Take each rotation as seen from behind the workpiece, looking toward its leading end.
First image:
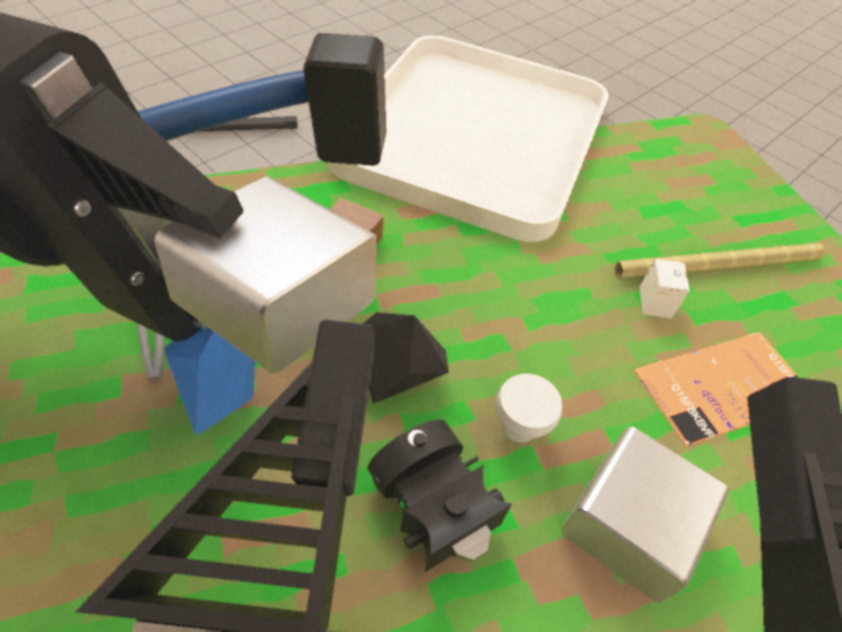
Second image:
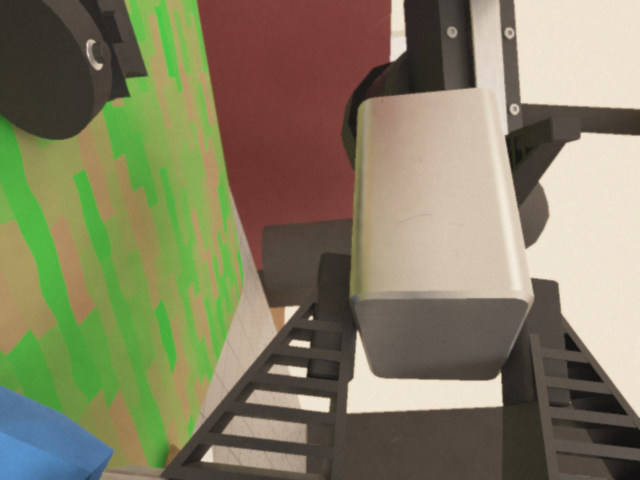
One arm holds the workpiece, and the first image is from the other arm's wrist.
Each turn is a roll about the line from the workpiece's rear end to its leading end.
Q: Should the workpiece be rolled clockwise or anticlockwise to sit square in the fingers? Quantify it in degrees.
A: clockwise, 15 deg
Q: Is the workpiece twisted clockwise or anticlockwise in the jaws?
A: anticlockwise
